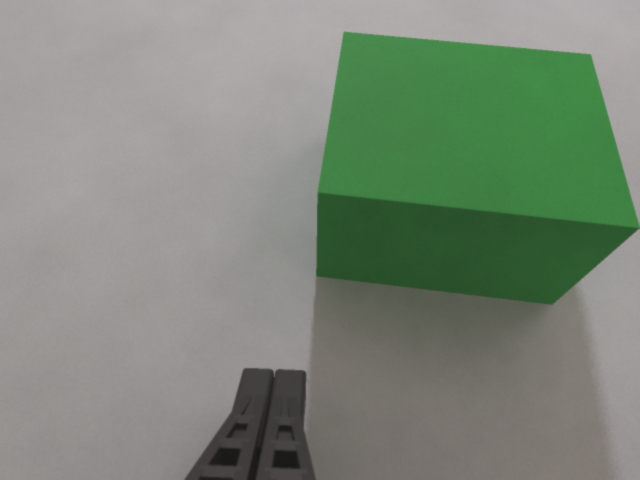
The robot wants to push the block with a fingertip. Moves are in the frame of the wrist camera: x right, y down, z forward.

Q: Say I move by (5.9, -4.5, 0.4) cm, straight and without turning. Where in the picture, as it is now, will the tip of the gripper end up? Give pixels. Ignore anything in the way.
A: (517, 195)

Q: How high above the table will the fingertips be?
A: 3.1 cm

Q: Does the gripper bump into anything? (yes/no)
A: yes
